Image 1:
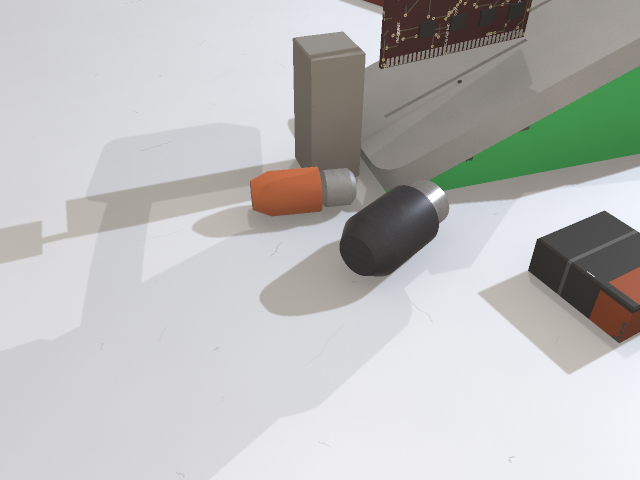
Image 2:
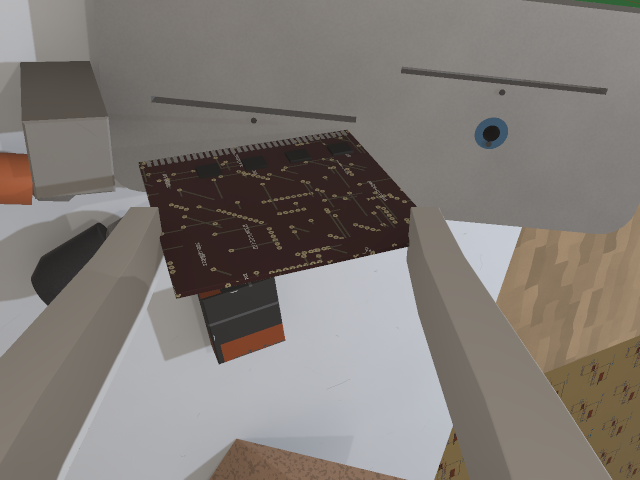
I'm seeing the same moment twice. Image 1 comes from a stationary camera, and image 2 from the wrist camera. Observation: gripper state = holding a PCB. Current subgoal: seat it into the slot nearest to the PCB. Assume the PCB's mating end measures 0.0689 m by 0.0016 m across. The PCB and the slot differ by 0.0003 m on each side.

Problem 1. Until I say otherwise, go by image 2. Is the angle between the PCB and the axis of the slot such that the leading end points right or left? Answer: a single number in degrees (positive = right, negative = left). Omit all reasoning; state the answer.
-22

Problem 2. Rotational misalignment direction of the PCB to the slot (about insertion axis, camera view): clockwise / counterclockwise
counterclockwise

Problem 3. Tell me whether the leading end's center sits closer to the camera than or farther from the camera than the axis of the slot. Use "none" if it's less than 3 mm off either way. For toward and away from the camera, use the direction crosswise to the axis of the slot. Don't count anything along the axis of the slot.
Farther

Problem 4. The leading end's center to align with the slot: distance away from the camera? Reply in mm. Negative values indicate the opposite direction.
-6.7
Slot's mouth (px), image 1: (455,78)
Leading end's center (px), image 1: (454,51)
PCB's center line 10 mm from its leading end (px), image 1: (457,28)
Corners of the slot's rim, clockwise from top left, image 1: (385,114), (523,39), (526,41), (387,117)
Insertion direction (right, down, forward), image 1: [0.36, 0.65, 0.67]
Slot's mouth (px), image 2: (254,109)
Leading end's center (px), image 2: (248,147)
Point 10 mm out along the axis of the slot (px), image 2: (251,119)
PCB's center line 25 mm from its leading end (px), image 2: (270,185)
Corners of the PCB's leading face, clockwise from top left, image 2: (142,161), (343,129), (343,134), (143,165)
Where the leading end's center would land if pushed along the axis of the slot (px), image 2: (253,128)
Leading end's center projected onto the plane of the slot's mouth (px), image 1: (462,85)

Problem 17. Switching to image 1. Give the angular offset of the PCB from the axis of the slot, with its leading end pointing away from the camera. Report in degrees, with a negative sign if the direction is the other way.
-4

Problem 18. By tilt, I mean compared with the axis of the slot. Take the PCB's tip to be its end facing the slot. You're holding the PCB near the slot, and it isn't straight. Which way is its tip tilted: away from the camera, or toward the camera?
toward
